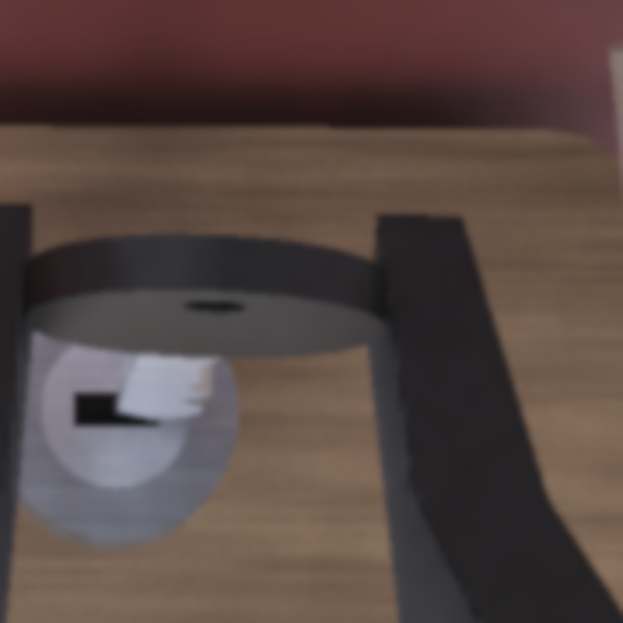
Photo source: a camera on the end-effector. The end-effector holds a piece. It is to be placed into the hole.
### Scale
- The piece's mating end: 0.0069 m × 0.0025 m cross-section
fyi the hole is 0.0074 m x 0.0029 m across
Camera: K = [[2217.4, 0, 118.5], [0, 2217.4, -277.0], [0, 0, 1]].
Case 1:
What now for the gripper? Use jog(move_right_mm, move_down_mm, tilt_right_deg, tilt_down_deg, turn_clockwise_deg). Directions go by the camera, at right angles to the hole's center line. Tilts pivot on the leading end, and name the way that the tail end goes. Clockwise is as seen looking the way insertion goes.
jog(-3.2, -0.1, 0, 0, -3)
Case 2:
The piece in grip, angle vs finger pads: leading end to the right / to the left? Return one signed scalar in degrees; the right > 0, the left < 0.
-4
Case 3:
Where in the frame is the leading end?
(157, 402)
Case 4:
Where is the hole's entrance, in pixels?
(116, 408)
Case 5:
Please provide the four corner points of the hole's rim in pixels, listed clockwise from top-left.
(73, 391), (158, 391), (158, 426), (73, 426)
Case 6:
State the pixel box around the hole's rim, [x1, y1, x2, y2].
[73, 391, 158, 426]
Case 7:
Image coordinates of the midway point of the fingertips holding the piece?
(202, 275)
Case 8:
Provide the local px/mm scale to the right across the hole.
11.6
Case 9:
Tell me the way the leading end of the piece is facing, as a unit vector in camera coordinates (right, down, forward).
[-0.06, 0.43, 0.90]
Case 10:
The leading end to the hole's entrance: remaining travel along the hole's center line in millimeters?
Can't tell exactly from nearly end-on: about 0 to 19 mm. A side view would settle it.
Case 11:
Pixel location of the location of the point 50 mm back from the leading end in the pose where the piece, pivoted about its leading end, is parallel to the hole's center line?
(212, 283)
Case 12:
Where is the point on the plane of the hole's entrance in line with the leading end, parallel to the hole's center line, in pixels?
(153, 410)
